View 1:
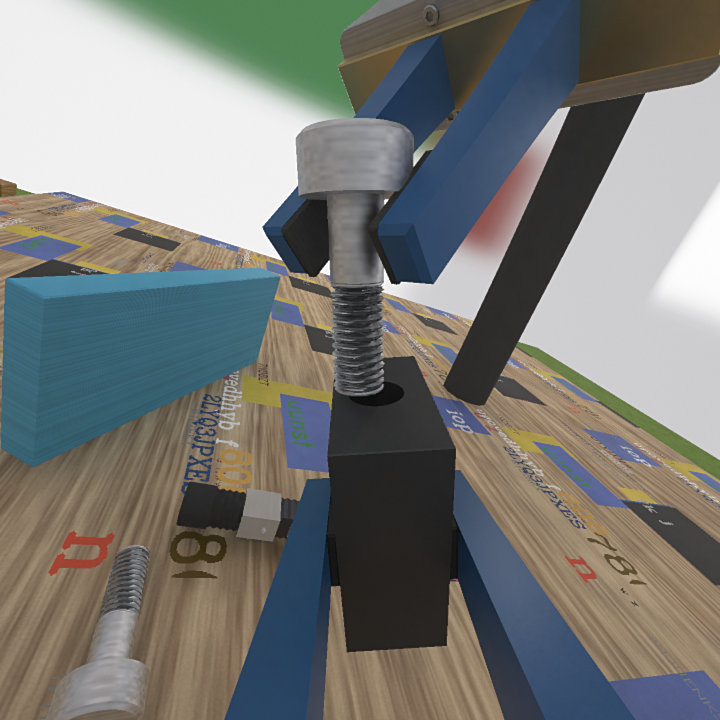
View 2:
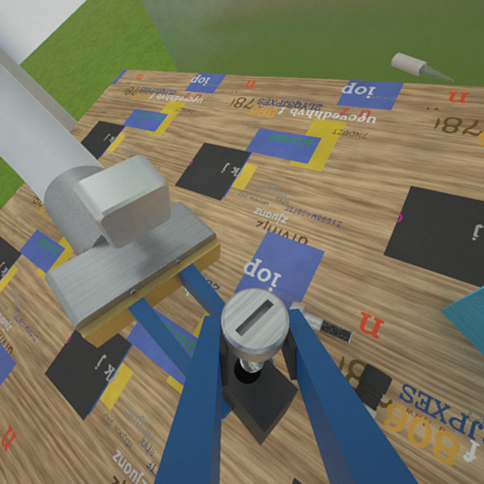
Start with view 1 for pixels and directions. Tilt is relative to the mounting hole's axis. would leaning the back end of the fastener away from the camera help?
no
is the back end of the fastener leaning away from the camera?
yes
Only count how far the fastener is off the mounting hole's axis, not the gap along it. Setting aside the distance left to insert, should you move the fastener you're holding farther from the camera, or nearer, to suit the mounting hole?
Farther
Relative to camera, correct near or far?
Far
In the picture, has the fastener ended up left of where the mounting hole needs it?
Yes
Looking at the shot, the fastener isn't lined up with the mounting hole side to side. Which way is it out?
Left
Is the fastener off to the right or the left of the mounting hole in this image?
The left
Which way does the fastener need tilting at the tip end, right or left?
Right
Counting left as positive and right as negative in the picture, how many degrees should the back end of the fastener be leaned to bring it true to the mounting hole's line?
2°
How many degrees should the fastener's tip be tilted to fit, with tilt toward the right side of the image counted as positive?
2°
